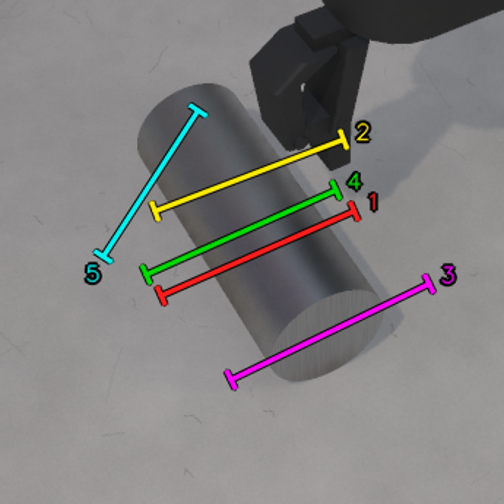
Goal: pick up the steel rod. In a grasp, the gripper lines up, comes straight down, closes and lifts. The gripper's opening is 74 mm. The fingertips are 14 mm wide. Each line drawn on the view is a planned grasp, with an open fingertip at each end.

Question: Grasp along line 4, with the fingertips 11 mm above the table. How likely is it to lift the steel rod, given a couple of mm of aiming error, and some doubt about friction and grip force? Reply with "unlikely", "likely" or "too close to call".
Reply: likely
